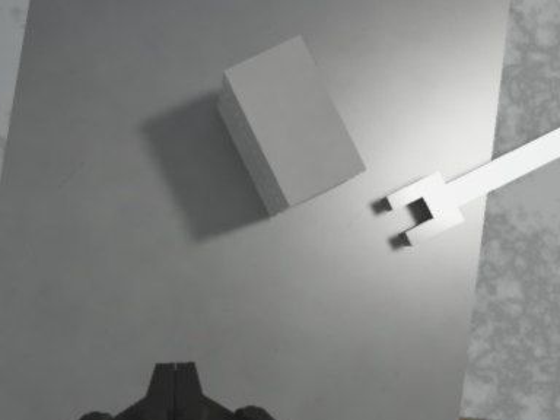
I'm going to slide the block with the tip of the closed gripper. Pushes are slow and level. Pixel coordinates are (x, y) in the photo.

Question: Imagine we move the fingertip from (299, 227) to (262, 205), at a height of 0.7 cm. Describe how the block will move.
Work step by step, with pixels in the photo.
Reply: In the photo, it goes mostly left.
The center of mass is at (284, 135). Projected to the push's height, it's at (277, 144).
The push's line passes below the center of mass.
Pushing left, below the center of mass, turns it clockwise.
Answer: It slides, and turns clockwise by about 20° (seen from above).
